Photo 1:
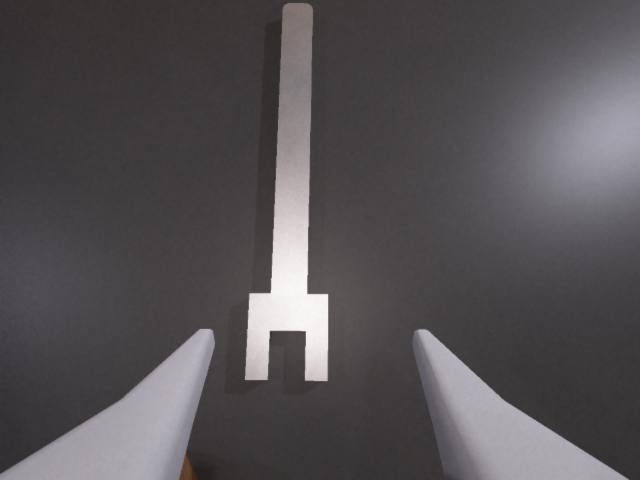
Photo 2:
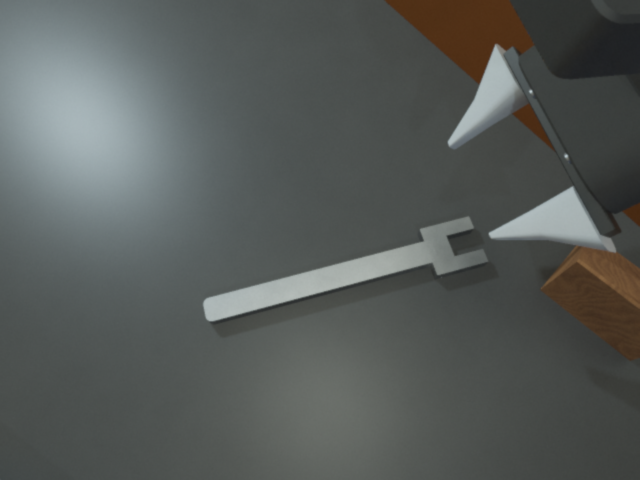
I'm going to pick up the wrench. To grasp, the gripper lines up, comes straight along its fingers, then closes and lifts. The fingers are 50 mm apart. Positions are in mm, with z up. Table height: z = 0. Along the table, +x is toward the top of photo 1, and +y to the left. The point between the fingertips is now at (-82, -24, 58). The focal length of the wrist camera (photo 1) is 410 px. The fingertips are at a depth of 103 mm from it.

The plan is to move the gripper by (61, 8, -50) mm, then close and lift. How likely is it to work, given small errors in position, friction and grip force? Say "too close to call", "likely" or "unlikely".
too close to call

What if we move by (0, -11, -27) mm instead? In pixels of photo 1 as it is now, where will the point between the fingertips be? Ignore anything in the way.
(350, 337)

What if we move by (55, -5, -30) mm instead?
(329, 176)

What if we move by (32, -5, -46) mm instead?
(327, 248)

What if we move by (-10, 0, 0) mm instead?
(313, 379)

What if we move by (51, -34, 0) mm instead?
(435, 151)

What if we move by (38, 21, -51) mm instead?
(261, 238)
